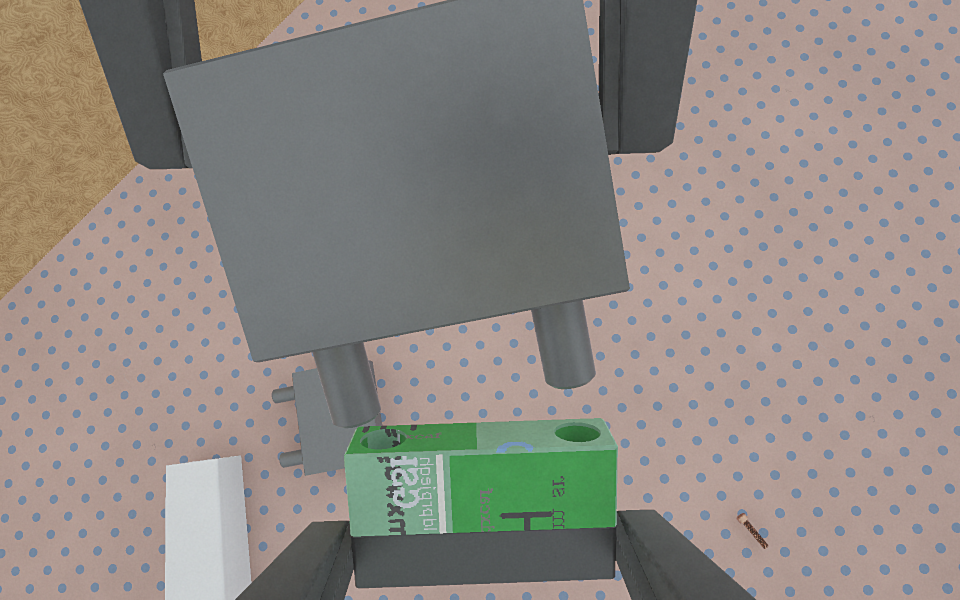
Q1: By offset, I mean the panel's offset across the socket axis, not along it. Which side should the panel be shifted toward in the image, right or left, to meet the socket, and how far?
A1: Right, 3 mm
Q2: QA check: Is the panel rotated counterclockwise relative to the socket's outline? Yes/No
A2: No
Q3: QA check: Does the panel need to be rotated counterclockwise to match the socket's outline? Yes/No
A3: Yes
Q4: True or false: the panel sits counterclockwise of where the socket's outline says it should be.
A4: False.
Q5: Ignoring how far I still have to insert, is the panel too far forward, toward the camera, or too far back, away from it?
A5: It's too far forward.
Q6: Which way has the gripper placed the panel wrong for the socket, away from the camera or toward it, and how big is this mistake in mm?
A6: Toward the camera, 9 mm.
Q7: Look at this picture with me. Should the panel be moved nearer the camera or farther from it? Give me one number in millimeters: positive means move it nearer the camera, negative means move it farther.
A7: -9 mm
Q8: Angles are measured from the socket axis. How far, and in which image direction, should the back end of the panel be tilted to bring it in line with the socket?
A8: 10° to the right
